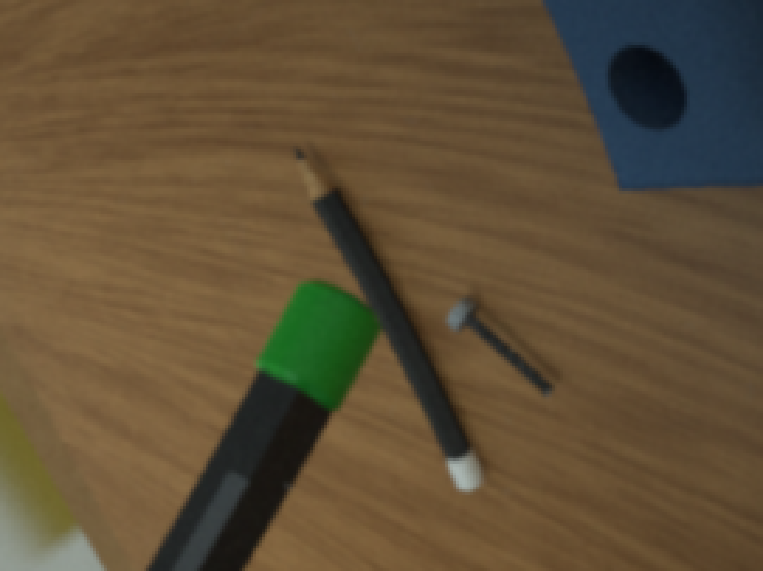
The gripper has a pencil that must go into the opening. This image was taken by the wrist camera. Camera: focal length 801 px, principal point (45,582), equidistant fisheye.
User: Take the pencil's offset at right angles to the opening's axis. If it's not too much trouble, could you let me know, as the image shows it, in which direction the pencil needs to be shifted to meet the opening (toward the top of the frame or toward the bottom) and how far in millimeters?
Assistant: Toward the top of the frame, 2.1 mm
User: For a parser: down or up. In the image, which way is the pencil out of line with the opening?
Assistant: down
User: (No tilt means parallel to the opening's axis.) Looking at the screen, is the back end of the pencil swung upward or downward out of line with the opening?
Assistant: downward
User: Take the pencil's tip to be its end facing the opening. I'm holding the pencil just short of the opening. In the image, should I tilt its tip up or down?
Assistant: Down
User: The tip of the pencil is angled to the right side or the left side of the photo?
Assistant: It is angled to the left side.
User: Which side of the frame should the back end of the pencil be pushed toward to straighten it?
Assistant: Left
